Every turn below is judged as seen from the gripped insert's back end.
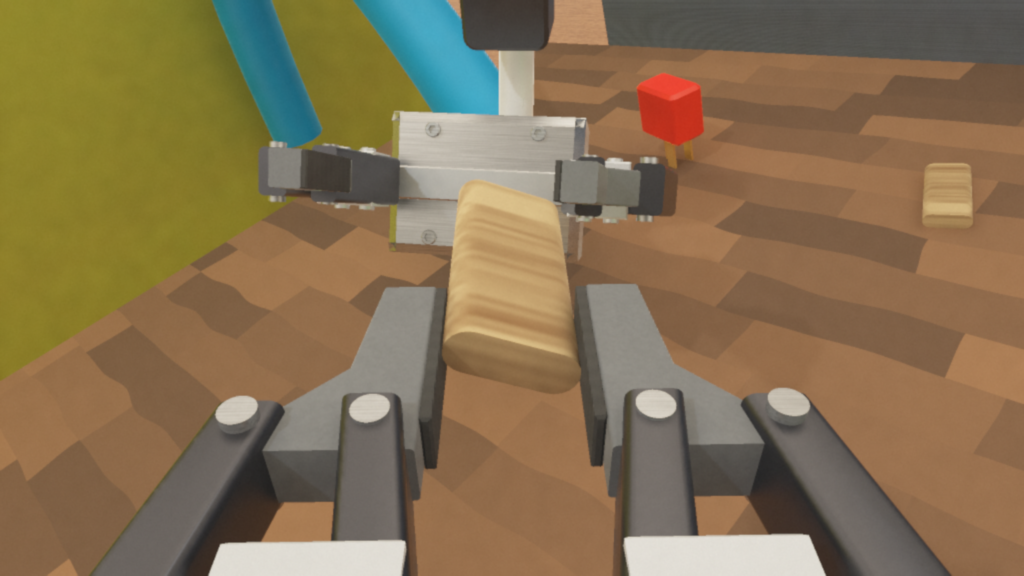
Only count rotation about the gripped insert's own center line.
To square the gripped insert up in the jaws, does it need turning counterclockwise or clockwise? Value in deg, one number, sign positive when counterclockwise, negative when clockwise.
20
